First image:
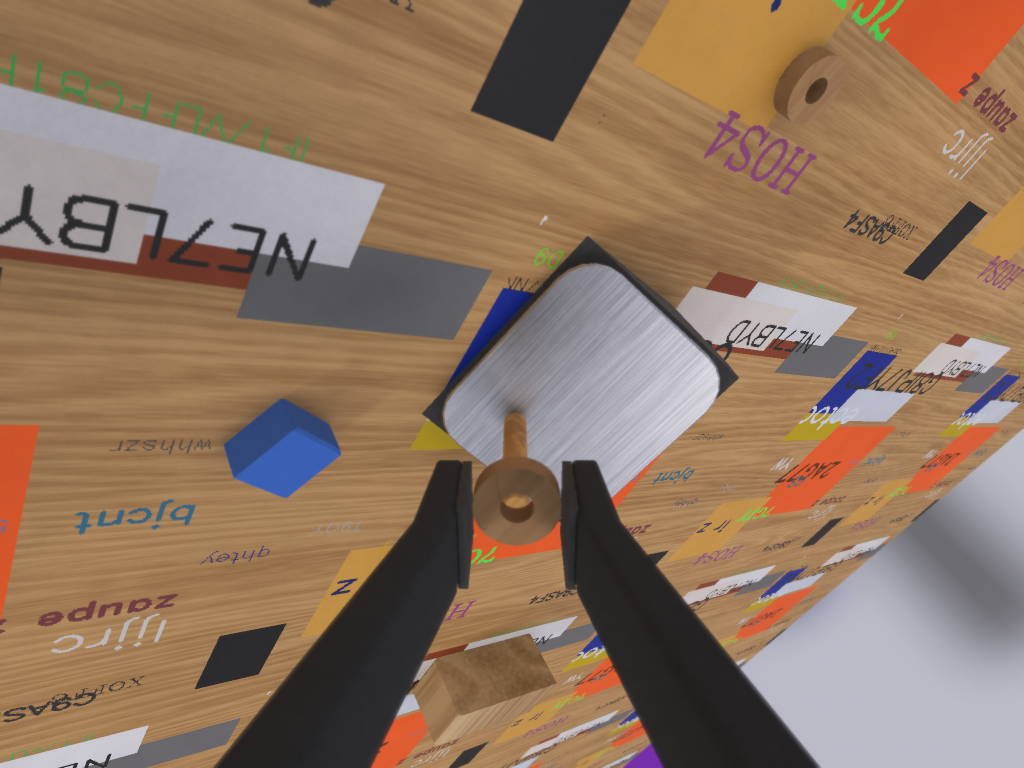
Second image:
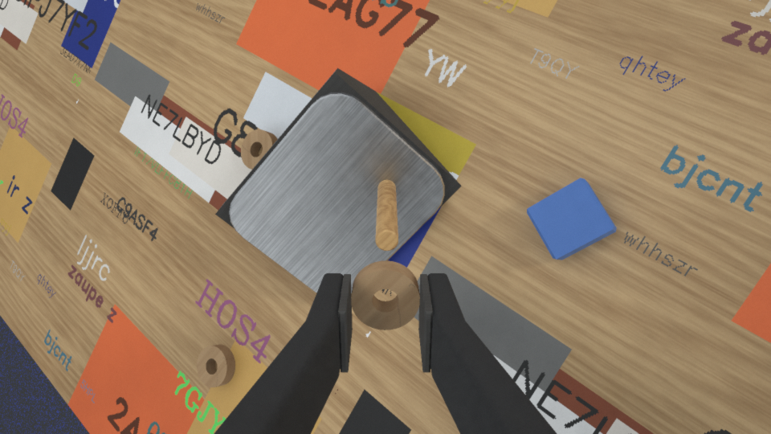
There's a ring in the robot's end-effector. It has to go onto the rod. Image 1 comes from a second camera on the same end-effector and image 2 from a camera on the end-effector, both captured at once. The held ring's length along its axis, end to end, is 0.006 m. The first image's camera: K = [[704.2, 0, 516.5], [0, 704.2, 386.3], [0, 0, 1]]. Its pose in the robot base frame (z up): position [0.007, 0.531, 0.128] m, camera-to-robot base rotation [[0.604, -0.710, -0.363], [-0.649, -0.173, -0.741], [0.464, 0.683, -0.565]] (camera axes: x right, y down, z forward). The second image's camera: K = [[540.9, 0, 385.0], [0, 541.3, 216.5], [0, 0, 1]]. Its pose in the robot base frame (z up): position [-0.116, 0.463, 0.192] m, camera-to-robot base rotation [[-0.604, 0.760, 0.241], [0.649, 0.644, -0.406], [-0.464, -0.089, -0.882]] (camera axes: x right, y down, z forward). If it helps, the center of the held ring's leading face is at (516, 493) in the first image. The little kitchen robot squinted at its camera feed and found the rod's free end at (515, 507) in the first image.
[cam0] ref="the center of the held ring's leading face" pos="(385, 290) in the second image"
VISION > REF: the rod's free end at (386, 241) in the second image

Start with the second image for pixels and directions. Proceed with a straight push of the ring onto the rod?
Not yet. Move the ring 10.1 mm toward the camera. Then push it straight on.
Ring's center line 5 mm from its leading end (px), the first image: (517, 506)
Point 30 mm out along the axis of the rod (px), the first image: (515, 590)
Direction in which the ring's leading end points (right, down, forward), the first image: [0.00, -0.38, 0.92]
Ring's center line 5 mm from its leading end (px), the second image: (385, 299)
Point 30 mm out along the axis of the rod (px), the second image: (387, 294)
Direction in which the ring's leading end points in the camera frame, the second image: [0.00, -0.38, 0.93]
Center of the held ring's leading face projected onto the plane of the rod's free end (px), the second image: (385, 272)
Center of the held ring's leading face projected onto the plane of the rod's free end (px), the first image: (516, 469)
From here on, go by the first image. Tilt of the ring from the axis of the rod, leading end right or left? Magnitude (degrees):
0°
